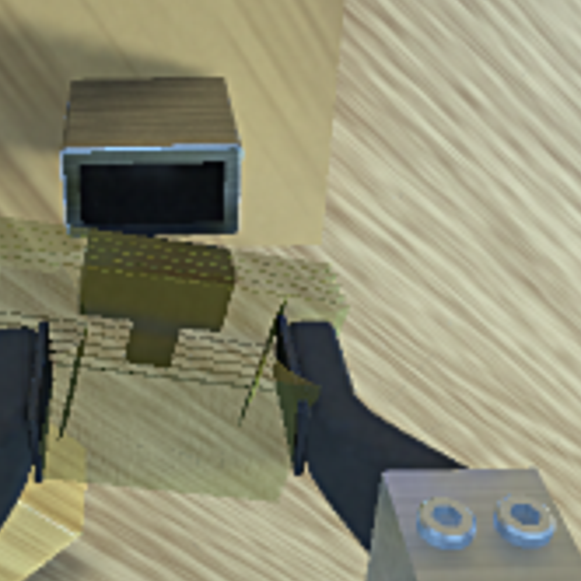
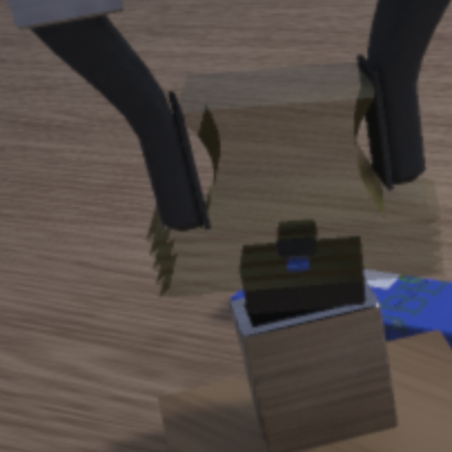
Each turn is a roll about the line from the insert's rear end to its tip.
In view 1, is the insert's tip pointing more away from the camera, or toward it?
Away

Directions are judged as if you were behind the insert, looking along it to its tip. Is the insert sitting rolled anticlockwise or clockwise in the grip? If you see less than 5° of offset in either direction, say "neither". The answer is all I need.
Clockwise
